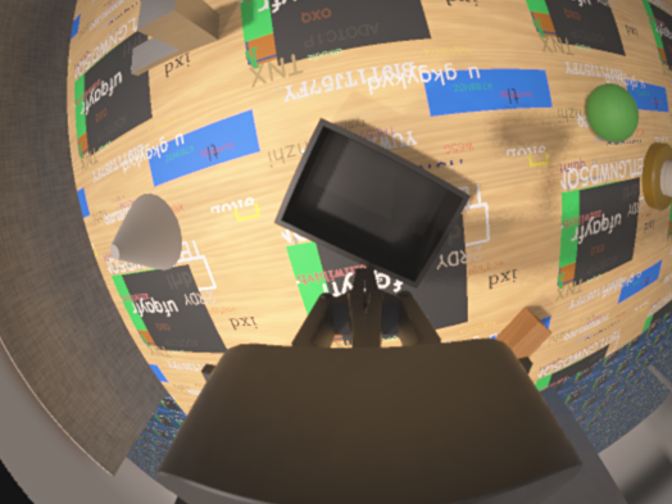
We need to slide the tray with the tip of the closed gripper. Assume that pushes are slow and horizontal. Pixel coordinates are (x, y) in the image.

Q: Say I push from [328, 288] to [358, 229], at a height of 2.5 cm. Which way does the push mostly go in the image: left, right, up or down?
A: up

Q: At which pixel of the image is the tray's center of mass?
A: [371, 201]

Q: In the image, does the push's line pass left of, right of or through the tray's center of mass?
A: Through it

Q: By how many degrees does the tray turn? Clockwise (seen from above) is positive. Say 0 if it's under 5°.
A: 0
